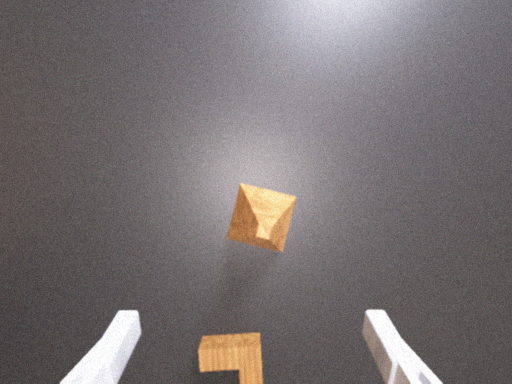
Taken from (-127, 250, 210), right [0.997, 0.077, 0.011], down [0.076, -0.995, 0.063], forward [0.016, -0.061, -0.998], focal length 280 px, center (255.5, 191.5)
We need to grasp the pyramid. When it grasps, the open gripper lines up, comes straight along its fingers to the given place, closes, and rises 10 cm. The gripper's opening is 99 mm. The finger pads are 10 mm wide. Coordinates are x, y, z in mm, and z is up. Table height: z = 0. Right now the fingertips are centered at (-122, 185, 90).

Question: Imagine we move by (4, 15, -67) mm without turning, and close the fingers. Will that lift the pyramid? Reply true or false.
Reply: false

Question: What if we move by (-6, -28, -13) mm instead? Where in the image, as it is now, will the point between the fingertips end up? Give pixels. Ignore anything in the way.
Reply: (236, 361)

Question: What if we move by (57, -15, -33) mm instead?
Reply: (350, 323)
